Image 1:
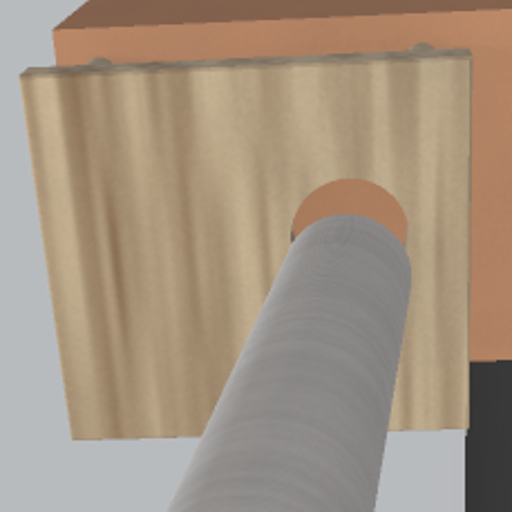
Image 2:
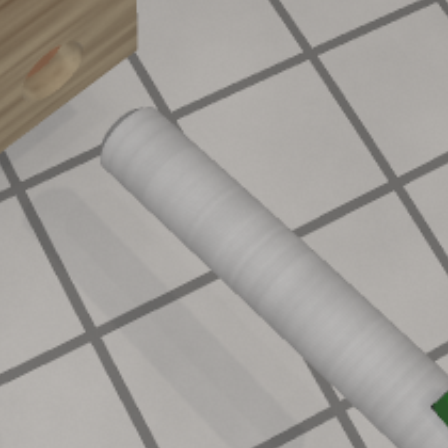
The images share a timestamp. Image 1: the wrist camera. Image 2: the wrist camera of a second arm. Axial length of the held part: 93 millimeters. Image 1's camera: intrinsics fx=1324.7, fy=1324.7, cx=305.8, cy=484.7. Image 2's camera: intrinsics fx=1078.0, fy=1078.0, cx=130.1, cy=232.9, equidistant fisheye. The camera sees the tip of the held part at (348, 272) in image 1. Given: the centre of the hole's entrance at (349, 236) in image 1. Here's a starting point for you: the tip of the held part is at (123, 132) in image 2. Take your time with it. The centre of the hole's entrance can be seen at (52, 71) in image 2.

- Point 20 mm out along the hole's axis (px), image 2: (113, 134)
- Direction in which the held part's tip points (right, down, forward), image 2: [-0.67, -0.65, 0.36]

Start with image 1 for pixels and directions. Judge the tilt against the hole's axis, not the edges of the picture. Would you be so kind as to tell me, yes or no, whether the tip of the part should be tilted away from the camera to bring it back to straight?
No

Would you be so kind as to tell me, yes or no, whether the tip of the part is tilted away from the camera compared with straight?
Yes
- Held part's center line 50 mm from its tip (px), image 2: (297, 293)
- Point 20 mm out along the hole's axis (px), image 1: (349, 284)
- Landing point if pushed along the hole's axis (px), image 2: (59, 66)
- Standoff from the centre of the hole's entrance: 21.1 mm

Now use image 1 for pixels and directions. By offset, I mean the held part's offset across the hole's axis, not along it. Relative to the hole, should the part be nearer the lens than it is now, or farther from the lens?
Farther

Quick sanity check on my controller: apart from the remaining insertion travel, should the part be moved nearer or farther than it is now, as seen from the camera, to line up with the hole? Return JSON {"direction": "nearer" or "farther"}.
{"direction": "farther"}
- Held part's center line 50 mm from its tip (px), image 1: (299, 432)
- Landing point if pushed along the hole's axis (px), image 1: (349, 224)

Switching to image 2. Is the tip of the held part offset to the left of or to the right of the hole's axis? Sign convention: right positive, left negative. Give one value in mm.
1.8

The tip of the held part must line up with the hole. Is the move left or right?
Left

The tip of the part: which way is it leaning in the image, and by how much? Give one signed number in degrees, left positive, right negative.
3°

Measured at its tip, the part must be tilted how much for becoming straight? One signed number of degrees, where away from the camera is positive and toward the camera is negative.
-4°
